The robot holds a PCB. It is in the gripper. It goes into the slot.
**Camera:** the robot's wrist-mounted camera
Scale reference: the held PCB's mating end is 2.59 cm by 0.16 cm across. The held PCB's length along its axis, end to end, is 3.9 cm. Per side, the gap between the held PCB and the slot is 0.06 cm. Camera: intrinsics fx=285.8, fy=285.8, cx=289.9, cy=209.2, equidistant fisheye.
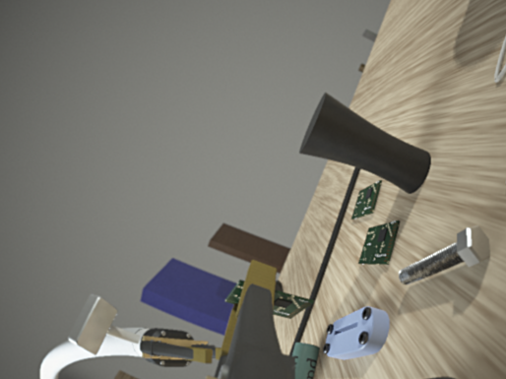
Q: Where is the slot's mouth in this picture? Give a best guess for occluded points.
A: [345, 328]
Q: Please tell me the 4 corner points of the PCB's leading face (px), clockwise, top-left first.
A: [291, 316], [314, 300], [314, 302], [291, 319]
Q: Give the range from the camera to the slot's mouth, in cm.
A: 16.5 cm
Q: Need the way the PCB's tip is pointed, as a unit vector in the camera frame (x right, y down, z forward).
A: [0.90, 0.34, 0.28]
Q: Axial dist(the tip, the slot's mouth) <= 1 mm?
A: no
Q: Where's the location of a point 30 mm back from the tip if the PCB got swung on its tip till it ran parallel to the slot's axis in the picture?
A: [248, 292]
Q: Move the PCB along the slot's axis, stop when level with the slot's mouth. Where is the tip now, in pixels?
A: [346, 323]
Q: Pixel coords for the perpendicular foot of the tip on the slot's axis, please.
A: [300, 315]
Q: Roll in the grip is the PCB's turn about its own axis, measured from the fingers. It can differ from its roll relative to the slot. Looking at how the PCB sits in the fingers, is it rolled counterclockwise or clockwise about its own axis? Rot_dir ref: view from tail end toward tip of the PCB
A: clockwise
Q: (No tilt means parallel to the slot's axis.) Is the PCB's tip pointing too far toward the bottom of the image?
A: No
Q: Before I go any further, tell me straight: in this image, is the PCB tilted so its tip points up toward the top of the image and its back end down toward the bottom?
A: Yes
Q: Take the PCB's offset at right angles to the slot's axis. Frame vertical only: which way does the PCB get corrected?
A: Toward the bottom
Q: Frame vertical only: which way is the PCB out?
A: Toward the top
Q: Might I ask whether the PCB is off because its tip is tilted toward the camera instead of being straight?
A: No
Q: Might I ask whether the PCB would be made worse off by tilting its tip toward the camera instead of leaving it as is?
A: No
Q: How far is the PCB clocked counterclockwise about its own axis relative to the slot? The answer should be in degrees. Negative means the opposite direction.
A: +9
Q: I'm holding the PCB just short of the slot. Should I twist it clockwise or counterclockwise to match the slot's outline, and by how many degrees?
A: Clockwise, 9 degrees.
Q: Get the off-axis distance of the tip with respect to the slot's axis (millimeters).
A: 3 mm
